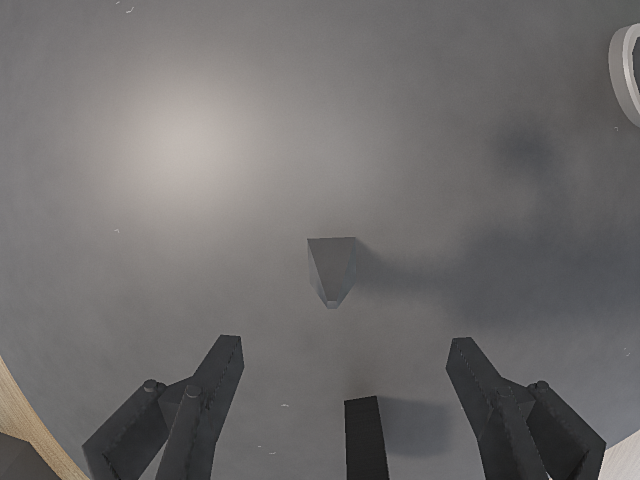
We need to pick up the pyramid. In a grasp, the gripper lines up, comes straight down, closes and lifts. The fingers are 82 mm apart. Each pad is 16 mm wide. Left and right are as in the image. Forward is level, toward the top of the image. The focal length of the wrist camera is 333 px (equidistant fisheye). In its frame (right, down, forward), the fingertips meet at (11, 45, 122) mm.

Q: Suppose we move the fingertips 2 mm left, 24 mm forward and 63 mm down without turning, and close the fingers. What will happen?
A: The fingers miss it, and close on air.
